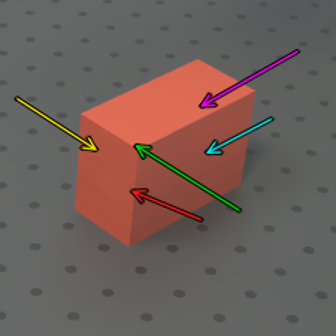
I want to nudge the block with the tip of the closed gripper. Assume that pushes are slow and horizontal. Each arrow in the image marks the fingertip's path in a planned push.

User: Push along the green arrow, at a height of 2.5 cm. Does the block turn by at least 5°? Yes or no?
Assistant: Yes
